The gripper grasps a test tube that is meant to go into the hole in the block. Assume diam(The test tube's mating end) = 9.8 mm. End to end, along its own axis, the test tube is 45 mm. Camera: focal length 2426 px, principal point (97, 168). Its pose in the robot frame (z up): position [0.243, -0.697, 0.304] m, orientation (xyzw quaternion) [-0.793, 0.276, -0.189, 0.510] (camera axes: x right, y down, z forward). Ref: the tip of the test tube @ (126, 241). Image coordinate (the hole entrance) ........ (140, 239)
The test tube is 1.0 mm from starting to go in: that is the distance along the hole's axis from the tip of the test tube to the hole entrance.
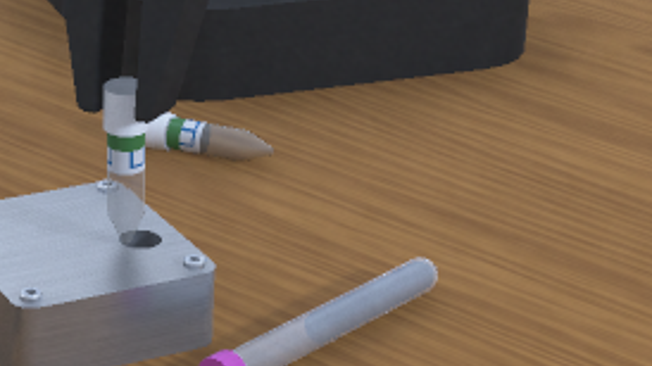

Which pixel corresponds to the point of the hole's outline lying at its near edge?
(140, 248)

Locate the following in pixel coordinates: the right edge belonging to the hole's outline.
(161, 239)

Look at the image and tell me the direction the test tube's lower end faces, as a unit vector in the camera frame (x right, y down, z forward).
[0.00, 0.90, 0.43]

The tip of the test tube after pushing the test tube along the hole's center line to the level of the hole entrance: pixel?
(125, 244)

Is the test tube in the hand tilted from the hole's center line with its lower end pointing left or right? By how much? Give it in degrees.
1.2° right

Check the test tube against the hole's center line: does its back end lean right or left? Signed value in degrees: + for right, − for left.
-1.2

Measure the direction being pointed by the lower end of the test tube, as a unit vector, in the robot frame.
[0.03, 0.01, -1.00]

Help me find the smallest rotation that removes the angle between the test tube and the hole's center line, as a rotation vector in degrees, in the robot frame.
[0, 2, 0]

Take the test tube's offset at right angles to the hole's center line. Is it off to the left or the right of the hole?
left

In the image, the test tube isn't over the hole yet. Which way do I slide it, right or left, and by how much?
Right, 3.8 mm

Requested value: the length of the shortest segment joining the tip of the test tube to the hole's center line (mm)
5.3
